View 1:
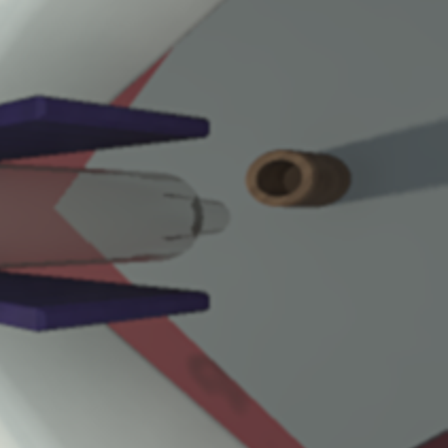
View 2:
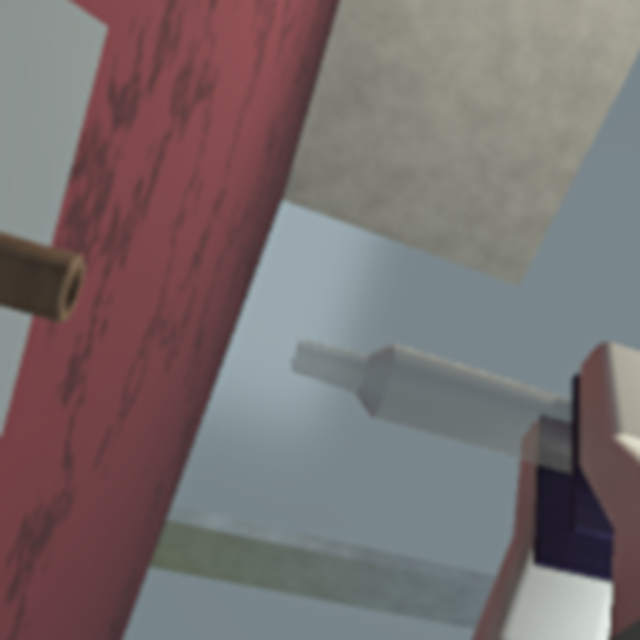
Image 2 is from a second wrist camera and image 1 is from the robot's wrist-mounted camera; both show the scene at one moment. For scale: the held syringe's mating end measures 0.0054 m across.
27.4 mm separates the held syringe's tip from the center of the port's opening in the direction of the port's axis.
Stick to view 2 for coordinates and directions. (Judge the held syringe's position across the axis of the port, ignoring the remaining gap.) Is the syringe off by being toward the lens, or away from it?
Toward the lens, 7.4 mm.
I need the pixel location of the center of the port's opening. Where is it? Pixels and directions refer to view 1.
(278, 178)
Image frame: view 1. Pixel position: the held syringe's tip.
(210, 217)
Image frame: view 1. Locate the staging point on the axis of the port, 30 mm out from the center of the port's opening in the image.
(161, 170)
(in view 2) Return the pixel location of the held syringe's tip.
(295, 354)
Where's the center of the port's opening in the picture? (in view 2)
(73, 290)
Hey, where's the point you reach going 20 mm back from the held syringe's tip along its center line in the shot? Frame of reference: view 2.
(440, 397)
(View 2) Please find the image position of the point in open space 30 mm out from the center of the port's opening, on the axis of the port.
(311, 360)
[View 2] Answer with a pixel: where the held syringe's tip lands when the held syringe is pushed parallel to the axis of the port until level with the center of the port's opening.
(60, 285)
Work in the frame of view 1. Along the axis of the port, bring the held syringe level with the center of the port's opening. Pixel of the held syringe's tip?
(315, 217)
